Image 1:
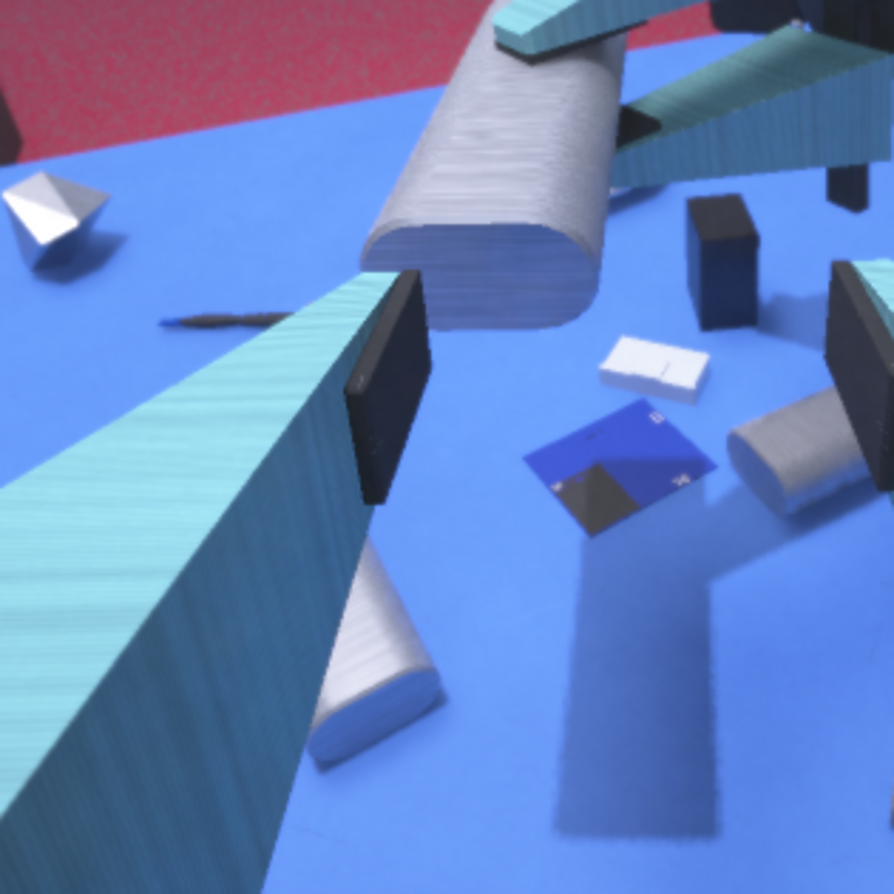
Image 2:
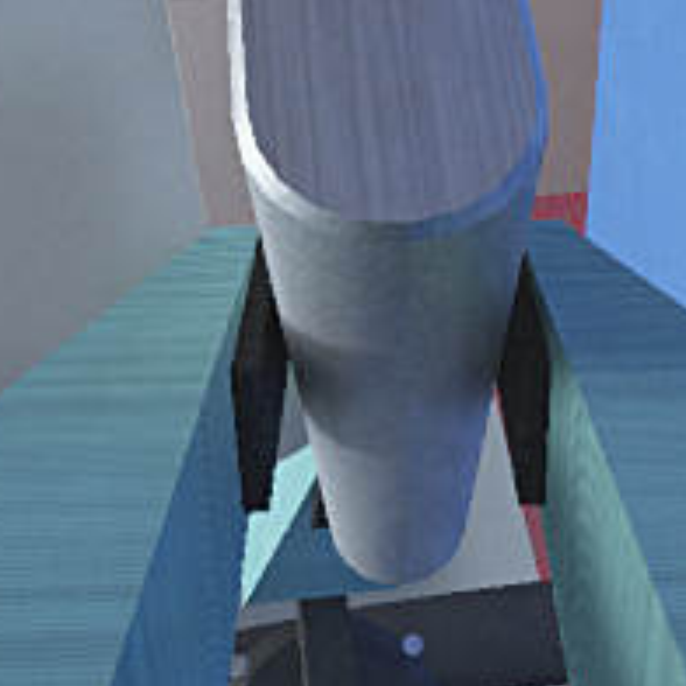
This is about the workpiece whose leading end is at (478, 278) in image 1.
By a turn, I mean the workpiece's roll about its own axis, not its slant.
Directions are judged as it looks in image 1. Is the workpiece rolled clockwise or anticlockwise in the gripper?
Clockwise

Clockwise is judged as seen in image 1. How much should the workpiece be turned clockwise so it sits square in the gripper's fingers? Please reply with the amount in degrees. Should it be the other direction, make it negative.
-5

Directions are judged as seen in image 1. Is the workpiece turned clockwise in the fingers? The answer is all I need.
Yes

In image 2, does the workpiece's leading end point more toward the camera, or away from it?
Away

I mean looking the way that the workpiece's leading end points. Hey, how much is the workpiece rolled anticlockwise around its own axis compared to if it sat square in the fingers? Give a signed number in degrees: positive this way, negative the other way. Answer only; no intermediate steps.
5
